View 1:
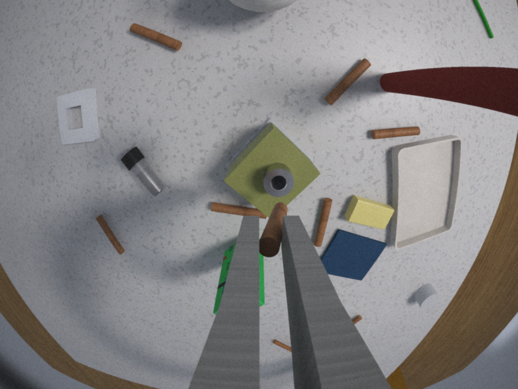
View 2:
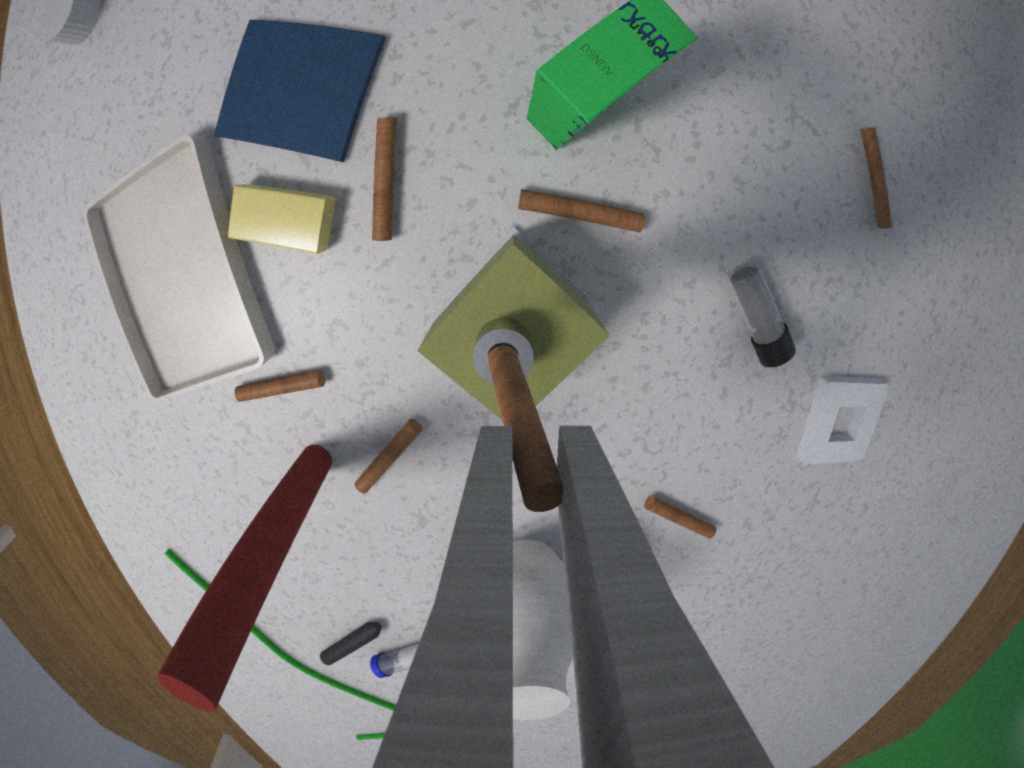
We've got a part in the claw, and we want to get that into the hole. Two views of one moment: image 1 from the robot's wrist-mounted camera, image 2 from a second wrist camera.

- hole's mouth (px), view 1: (278, 183)
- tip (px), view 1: (280, 209)
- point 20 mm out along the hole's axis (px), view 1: (281, 195)
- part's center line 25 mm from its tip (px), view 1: (276, 223)
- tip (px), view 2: (502, 358)
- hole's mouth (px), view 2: (503, 358)
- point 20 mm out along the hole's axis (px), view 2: (501, 381)
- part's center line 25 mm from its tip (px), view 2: (518, 412)
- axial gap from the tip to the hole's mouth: 22.0 mm
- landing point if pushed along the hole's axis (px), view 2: (503, 335)
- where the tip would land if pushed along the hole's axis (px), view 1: (277, 194)
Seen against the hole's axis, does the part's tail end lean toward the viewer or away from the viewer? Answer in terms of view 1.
toward
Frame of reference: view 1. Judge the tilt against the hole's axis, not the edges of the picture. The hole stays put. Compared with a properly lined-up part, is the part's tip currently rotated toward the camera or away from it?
The tip is rotated 13° away from the camera.
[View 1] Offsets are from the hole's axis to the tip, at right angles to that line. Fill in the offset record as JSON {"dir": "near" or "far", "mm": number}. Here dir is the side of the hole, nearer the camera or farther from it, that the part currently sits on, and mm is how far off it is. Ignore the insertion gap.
{"dir": "far", "mm": 7.9}
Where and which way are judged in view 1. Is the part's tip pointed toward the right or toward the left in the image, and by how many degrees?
Toward the right, 8°
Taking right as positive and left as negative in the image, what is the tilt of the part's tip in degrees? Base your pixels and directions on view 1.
8°
